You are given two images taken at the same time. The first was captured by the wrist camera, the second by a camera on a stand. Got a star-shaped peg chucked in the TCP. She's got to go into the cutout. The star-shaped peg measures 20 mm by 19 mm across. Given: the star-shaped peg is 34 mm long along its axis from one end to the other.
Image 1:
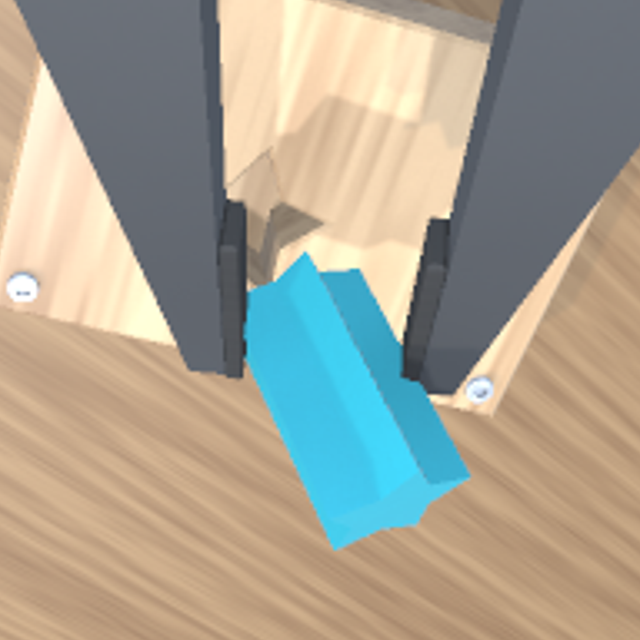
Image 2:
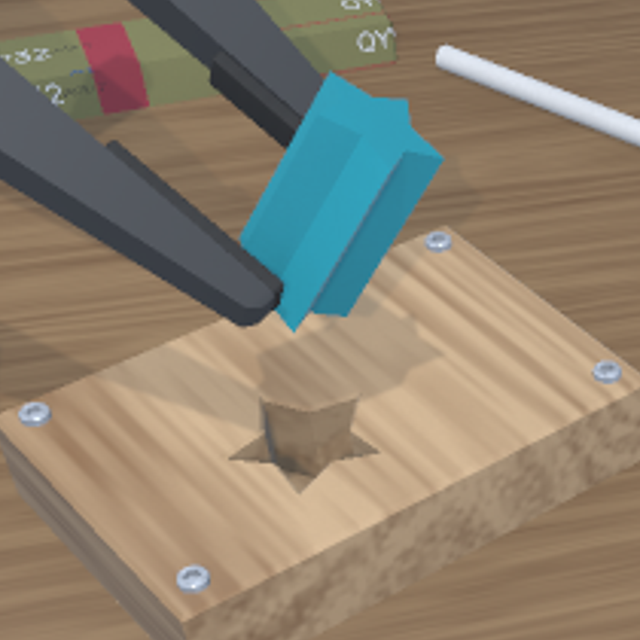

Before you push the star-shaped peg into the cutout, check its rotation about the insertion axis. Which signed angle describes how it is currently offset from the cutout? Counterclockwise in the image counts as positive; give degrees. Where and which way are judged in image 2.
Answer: +13°
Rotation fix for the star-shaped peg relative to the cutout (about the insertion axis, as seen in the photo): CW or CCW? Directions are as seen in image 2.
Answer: CW
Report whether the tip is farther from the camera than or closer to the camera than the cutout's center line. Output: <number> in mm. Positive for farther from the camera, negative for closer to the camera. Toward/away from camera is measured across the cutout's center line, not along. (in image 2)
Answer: 4
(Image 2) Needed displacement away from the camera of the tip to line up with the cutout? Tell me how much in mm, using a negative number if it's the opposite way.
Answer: -4
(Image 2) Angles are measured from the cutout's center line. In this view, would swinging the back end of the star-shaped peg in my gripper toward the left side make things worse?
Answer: No
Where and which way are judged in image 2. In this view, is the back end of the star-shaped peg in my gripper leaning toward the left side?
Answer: No
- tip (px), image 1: [289, 297]
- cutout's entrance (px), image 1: [243, 229]
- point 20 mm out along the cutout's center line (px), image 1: [255, 289]
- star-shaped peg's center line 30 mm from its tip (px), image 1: [381, 483]
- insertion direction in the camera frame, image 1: [-0.09, -0.54, 0.84]
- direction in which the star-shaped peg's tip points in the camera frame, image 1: [-0.37, -0.82, 0.44]
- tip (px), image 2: [284, 286]
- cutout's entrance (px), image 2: [305, 437]
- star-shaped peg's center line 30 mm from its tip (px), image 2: [367, 141]
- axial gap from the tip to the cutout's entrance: 27 mm
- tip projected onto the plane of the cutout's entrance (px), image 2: [310, 419]
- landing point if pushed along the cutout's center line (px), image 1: [269, 215]
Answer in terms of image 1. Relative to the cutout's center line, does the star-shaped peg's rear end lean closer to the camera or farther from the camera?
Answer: farther
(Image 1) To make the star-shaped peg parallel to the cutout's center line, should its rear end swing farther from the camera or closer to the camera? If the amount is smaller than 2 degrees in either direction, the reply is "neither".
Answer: closer
